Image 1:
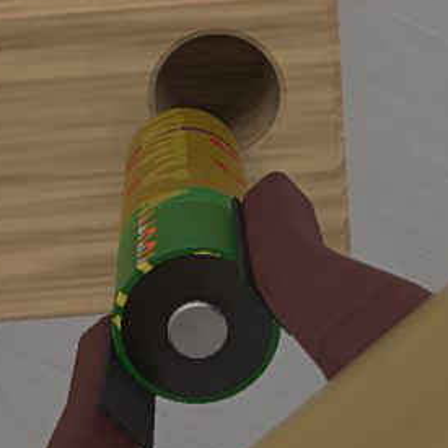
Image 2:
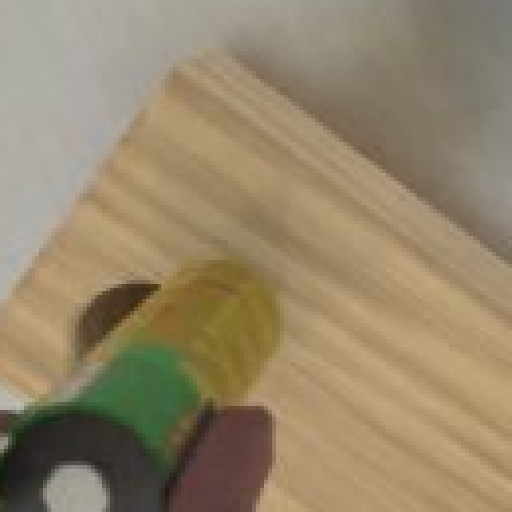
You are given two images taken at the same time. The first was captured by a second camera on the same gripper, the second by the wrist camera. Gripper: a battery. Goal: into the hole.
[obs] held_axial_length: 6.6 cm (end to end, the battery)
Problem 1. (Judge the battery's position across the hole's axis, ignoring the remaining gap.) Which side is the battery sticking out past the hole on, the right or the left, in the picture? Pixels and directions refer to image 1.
left
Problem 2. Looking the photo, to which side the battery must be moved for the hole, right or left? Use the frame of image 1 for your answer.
Right
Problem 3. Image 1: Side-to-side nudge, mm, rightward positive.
5.8 mm
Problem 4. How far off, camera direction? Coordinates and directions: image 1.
10.5 mm too far from the camera.
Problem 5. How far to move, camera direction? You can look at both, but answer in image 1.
10.5 mm toward the camera.
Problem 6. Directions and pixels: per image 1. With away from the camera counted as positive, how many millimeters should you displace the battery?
-10.5 mm
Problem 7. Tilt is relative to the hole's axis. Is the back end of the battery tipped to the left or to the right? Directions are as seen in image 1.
right
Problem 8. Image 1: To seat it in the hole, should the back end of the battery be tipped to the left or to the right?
left
